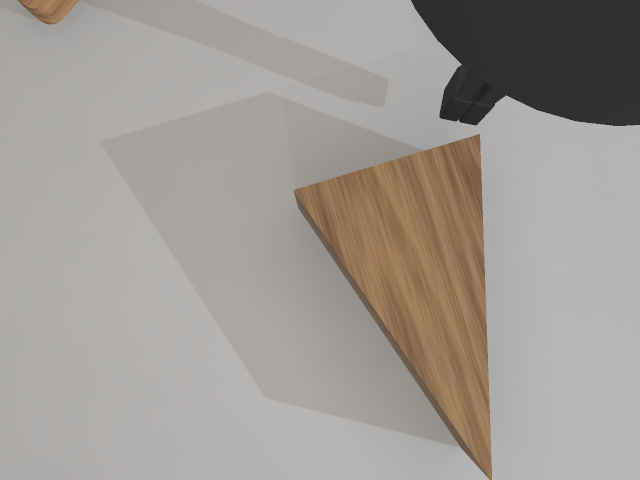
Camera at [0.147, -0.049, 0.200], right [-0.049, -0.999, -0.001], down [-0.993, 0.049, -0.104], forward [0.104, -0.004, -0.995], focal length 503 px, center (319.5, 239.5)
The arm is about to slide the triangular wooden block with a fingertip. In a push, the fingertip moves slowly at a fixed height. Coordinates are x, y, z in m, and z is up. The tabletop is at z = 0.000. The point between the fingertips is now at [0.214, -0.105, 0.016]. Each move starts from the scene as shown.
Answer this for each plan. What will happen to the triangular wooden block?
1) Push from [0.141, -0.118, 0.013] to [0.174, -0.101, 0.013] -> It slides, and turns counterclockwise by about 10° (seen from above).
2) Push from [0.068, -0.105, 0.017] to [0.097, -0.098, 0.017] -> It slides along with almost no turn.
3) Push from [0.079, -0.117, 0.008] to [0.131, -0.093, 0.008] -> It slides, and turns clockwise by about 20° (seen from above).
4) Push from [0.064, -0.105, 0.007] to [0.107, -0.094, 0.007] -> It slides along with almost no turn.
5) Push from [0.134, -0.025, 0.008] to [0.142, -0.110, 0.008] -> It slides, and turns counterclockwise by about 50° (seen from above).
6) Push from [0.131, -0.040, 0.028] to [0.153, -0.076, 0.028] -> It slides along with almost no turn.
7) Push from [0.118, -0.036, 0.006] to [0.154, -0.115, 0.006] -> It slides, and turns counterclockwise by about 60° (seen from above).
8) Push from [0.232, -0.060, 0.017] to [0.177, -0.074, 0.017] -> It slides along with almost no turn.
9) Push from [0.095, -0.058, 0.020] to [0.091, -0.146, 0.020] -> It slides, and turns counterclockwise by about 20° (seen from above).
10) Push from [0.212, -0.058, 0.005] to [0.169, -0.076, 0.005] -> It slides along with almost no turn.
